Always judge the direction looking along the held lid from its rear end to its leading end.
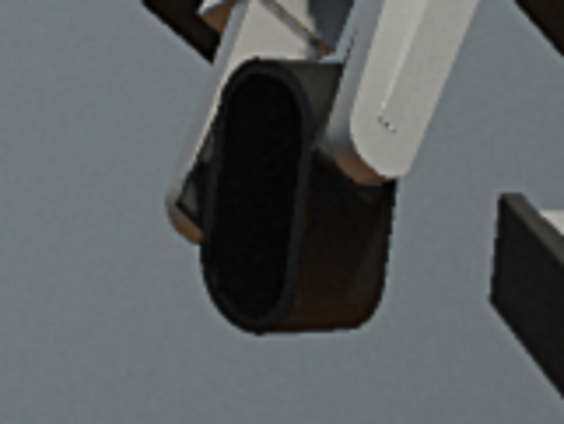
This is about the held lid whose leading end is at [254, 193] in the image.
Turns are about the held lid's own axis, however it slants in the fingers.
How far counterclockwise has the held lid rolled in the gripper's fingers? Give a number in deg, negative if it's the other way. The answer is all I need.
30
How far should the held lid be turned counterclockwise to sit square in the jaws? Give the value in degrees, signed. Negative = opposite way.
-30
